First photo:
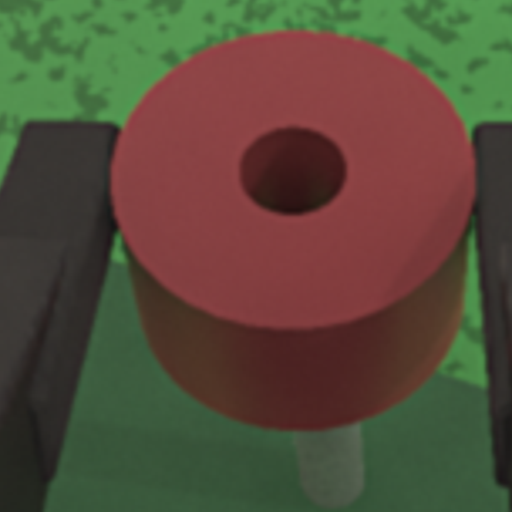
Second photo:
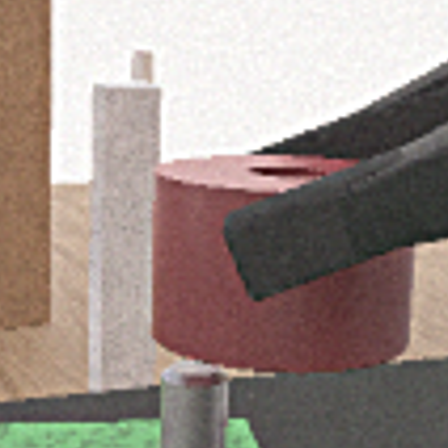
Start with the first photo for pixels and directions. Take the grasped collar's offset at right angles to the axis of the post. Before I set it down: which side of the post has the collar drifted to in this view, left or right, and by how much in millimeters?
Left, 1 millimeter

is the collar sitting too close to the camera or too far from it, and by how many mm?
too close to the camera, 10 mm

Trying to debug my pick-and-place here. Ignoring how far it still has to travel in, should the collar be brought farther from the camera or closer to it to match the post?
Farther
